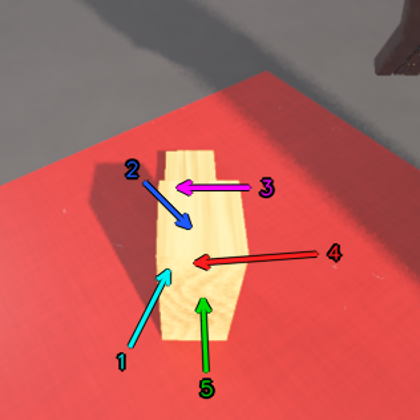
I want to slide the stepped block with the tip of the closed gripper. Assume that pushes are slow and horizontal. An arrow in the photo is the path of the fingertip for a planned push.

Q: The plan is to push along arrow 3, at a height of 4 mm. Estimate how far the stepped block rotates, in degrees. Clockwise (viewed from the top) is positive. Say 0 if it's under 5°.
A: -27
